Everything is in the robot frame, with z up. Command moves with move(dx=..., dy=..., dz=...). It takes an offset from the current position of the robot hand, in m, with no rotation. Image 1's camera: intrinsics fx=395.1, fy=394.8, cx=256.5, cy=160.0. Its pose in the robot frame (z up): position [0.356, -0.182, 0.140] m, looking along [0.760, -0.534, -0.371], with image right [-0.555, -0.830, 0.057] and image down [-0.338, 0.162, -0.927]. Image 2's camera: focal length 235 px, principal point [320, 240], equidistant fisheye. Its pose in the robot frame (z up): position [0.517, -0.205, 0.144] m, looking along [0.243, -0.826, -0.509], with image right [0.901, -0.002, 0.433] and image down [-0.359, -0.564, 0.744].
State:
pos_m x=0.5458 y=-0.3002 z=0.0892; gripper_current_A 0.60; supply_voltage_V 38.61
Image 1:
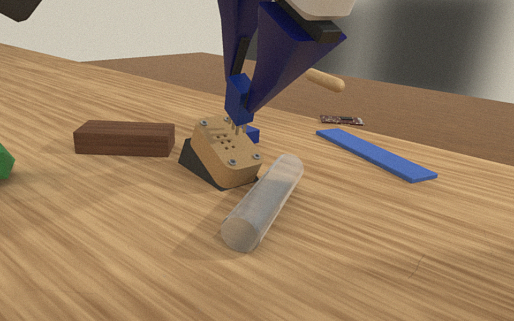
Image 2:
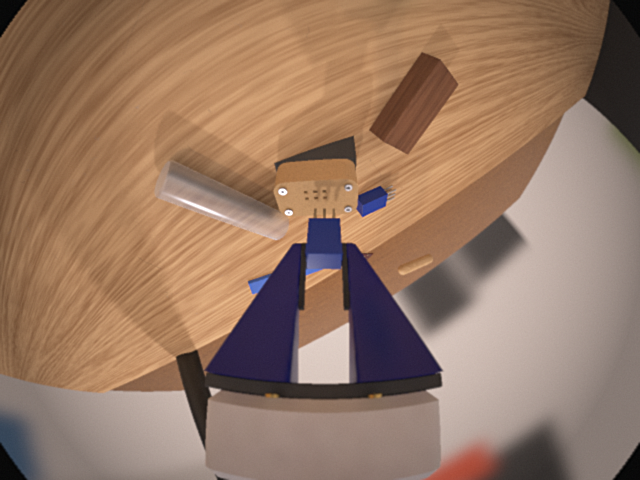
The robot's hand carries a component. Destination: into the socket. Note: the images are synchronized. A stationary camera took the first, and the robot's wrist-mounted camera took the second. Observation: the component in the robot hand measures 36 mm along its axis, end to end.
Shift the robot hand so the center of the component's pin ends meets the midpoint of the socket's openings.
move(dx=-0.0021, dy=0.0086, dz=-0.0073)
